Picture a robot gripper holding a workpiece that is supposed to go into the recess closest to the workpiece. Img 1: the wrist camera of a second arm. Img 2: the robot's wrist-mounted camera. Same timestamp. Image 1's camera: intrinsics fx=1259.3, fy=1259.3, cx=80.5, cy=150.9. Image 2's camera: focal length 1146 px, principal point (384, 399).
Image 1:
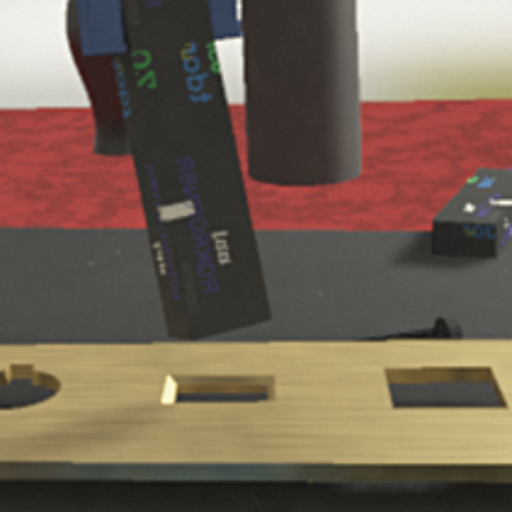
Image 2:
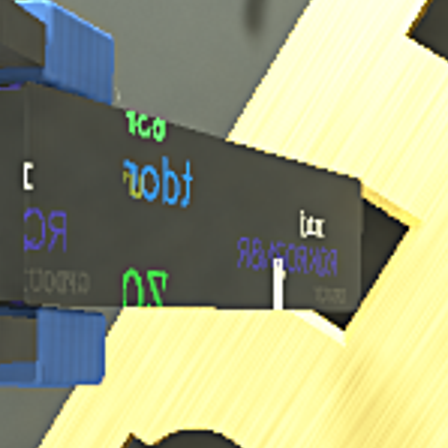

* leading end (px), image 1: (220, 329)

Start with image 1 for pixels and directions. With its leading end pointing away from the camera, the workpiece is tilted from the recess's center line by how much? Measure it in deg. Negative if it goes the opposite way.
-11

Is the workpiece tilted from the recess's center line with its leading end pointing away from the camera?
no
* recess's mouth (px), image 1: (220, 388)
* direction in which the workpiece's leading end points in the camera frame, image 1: [0.20, 0.98, -0.01]
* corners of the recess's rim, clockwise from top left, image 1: (175, 377), (268, 377), (267, 398), (171, 399)

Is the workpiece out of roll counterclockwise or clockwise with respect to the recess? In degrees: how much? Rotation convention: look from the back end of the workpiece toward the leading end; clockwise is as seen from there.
31° counterclockwise
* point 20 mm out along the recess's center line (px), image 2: (325, 248)

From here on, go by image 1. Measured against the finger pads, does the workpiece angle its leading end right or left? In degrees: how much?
3° right
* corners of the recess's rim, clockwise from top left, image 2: (348, 186), (409, 225), (342, 332), (282, 293)
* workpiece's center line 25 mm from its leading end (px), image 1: (200, 231)
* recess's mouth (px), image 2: (345, 259)
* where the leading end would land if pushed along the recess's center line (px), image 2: (343, 254)
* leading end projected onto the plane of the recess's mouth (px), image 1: (222, 386)
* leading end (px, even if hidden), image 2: (328, 245)
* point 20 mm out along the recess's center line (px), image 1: (216, 312)
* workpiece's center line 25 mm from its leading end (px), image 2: (261, 236)

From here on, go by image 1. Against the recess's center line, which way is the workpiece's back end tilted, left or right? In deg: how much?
9° left

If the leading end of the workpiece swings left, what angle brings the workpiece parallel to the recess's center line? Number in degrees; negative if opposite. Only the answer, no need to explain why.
9

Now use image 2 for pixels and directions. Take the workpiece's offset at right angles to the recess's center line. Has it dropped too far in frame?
No
